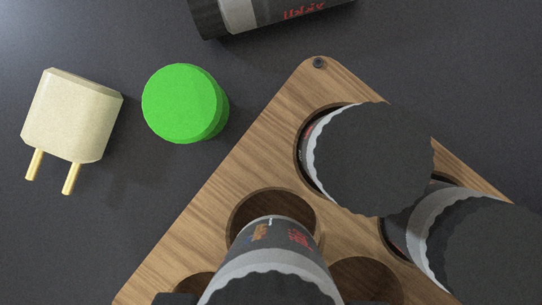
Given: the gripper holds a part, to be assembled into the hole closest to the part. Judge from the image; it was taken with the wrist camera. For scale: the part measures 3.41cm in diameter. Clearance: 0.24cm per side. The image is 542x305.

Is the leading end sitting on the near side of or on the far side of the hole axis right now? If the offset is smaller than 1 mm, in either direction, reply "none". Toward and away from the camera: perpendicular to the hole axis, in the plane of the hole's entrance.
Far side
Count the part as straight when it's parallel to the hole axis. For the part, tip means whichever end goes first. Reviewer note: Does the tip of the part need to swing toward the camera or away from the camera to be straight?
The tip needs to swing 4° toward the camera.
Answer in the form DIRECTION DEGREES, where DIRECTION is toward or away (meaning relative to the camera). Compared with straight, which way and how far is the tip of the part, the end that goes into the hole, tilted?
away 4
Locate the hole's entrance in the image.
[275, 236]
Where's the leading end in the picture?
[274, 258]
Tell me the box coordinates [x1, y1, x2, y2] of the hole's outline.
[229, 190, 321, 282]
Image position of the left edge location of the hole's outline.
[229, 234]
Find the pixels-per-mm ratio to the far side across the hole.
2.4
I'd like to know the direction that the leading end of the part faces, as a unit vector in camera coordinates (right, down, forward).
[0.02, 0.04, 1.00]
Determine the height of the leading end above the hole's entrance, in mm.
10.2 mm
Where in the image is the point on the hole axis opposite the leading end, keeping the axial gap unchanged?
[275, 243]
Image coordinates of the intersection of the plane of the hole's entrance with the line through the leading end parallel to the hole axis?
[274, 249]
